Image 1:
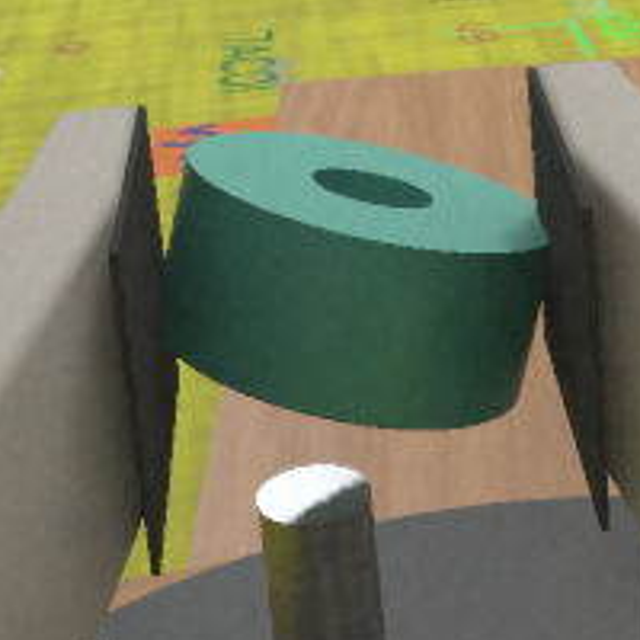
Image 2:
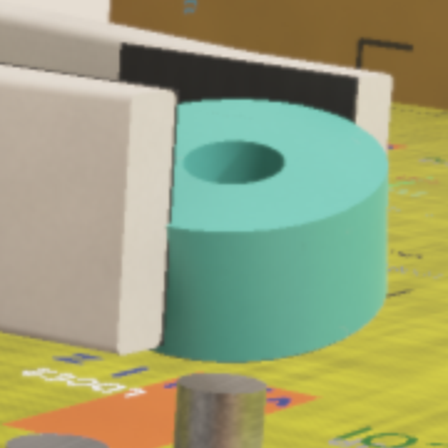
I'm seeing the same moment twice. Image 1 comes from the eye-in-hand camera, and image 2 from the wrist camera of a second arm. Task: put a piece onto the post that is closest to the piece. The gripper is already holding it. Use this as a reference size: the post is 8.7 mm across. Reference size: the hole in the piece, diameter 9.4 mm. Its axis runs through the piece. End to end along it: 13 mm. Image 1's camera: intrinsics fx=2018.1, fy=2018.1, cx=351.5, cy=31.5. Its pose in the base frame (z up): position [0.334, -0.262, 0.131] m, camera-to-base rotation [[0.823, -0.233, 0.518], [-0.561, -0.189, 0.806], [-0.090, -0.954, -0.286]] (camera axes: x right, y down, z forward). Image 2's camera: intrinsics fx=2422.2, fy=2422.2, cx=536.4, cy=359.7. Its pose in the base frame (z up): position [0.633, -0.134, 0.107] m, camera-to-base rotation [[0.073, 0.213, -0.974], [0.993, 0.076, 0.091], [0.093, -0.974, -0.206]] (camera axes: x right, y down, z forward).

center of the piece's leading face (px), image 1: x=336, y=354
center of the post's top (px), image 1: x=313, y=494
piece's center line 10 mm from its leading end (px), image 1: x=363, y=230
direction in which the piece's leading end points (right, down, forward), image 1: [-0.20, 0.96, 0.17]
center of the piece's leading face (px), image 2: x=237, y=290
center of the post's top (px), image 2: x=222, y=383
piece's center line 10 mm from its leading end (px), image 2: x=234, y=194
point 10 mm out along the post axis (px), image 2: x=229, y=282
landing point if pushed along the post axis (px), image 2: x=229, y=392
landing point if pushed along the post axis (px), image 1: x=348, y=472
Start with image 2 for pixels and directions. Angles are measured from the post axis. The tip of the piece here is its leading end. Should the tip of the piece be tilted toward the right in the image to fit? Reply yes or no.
no
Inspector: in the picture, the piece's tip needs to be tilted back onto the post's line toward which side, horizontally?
Left
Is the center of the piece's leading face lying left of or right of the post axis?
right
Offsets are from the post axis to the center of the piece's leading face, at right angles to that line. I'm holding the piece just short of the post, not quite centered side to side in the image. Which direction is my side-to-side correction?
Leftward.
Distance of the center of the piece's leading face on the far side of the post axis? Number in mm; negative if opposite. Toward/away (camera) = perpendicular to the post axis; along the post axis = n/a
-4
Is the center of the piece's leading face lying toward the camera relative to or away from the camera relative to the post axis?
toward
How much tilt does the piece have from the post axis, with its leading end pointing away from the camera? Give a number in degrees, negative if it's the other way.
+17
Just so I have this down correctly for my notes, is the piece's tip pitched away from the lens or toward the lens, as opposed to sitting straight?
Away
